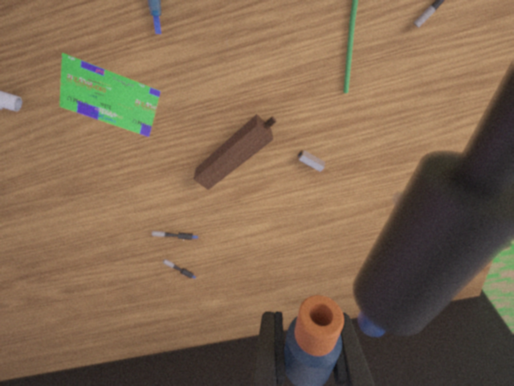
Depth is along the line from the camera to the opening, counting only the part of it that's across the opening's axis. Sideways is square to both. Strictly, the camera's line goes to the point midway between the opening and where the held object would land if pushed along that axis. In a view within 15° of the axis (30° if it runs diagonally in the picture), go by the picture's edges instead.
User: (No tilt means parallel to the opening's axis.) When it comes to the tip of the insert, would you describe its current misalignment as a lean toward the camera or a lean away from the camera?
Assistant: Toward

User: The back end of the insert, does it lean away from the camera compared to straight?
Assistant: Yes

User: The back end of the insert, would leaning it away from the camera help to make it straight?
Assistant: No

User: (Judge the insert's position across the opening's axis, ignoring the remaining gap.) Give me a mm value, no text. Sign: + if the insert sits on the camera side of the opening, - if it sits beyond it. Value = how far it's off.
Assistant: 4

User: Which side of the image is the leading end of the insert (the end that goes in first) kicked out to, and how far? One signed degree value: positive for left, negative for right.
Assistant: 4°

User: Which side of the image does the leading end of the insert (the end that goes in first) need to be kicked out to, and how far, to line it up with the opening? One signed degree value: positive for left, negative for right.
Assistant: -4°

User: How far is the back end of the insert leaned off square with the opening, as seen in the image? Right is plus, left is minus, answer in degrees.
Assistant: 4°

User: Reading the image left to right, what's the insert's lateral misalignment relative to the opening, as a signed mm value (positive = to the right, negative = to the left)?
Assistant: +7 mm
